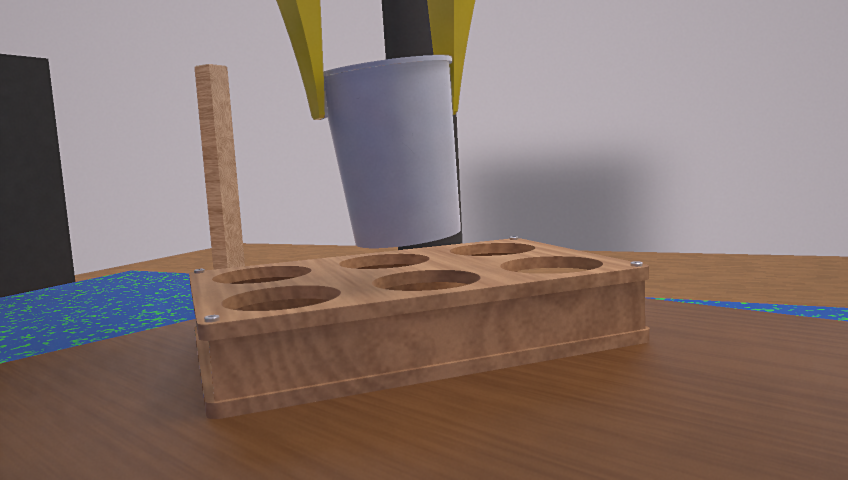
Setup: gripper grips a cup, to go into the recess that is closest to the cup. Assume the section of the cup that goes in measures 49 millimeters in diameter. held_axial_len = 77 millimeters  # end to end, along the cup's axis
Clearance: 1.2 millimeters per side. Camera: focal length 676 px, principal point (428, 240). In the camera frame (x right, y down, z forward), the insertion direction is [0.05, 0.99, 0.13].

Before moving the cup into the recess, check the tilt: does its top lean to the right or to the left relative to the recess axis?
Left
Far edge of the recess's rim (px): (425, 270)
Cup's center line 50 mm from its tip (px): (392, 128)
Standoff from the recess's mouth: 21 mm
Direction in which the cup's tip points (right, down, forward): [0.14, 0.98, 0.16]
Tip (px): (408, 236)
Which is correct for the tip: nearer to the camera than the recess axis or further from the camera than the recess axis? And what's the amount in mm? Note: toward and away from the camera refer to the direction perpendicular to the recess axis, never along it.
Can't tell exactly from this view: probably between 8 mm nearer and 3 mm further. A closer look or another angle would help.
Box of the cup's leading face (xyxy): [356, 226, 460, 248]
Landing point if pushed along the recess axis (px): (410, 281)
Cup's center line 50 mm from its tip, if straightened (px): (402, 127)
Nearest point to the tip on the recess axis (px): (423, 234)
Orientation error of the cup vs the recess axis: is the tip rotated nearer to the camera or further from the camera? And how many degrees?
Further, 2°
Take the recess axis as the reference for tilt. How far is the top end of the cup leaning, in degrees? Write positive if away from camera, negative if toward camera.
-2°
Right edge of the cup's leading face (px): (460, 229)
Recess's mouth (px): (426, 279)
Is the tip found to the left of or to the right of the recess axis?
Left
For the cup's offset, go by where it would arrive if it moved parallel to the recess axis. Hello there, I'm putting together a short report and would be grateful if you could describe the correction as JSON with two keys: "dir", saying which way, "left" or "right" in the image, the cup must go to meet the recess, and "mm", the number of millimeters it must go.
{"dir": "right", "mm": 7}
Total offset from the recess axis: 8 mm
